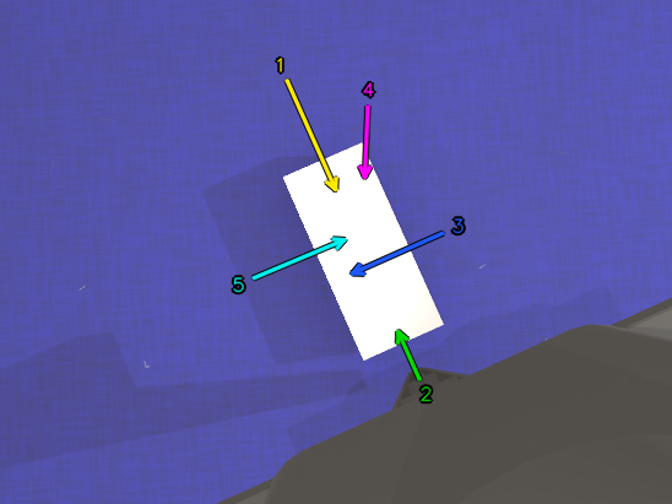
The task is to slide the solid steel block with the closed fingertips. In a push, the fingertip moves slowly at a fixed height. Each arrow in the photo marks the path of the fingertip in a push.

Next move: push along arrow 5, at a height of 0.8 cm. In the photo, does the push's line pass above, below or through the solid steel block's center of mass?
Above it

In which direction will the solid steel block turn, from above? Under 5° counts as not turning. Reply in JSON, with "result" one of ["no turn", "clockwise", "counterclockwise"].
{"result": "clockwise"}
